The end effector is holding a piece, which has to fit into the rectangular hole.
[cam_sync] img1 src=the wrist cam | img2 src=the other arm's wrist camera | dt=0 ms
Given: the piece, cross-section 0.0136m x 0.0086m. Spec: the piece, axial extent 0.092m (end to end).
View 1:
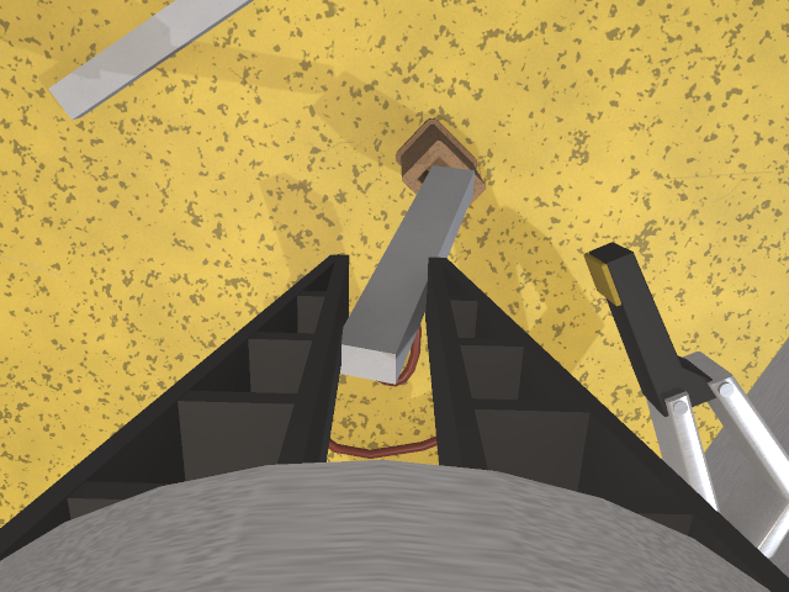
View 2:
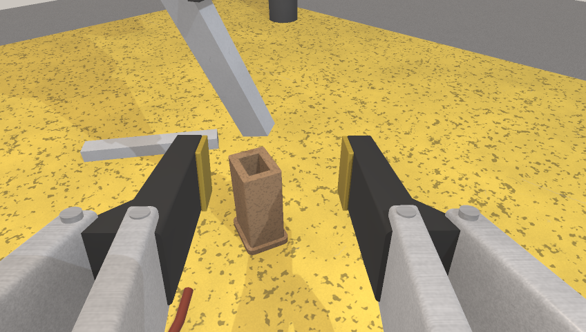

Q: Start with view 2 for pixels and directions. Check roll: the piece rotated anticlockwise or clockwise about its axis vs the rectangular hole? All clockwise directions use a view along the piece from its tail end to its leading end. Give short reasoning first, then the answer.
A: Across its leading end, its midline runs from (247, 130) to (271, 129)
Matched to the rectangular hole, that would run from (253, 123) to (264, 136)
So it's rolled about 42° anticlockwise
Answer: anticlockwise
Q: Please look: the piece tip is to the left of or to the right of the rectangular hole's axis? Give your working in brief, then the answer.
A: Leading end at (258, 130), rectangular hole at (254, 163)
Gap along the axis ≈ 16.4 mm
Pushed straight in, it lands at (261, 159)
Its miss has a component of 7.4 px to the right
Scale that way ≈ 2.08 px/mm
Offset = 7.4 / 2.08 = 3.6 mm
Answer: right
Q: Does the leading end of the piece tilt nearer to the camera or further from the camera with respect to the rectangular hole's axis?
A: further
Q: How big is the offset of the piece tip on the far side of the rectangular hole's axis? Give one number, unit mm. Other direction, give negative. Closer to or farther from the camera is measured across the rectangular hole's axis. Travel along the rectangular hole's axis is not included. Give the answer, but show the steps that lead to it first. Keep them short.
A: View 2: leading end at (258, 130), rectangular hole at (254, 163)
View 1: leading end at (453, 180), rectangular hole at (444, 183)
Let g be the gap along the axis, d the offset away from view 2's camera, and s the offset to the right in view 2
s ≈ 3.6 mm
In view 2 it looks 15.1 mm out along the axis: 0.81 g + 0.58 d - 0.01 s = 15.1
In view 1 it looks -0.1 mm out along the axis: 0.22 g - 0.96 d - 0.16 s = -0.1
Solving: g = 16.4 mm, d = 3.3 mm
Answer: +3.3
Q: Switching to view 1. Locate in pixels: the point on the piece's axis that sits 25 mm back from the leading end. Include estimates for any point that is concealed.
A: (435, 216)
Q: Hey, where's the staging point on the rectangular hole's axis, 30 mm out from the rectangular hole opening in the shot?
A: (450, 204)
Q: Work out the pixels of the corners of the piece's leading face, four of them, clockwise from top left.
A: (432, 165), (474, 170), (473, 194), (431, 189)
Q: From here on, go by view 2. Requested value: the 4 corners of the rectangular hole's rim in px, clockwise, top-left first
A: (238, 157), (258, 152), (270, 169), (249, 175)
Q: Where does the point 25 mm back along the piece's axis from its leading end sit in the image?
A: (234, 86)
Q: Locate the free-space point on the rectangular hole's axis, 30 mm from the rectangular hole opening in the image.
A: (249, 107)
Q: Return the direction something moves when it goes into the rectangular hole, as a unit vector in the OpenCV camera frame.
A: [0.01, 0.80, 0.60]
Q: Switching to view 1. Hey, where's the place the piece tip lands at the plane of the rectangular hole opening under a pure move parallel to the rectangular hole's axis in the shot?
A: (449, 170)
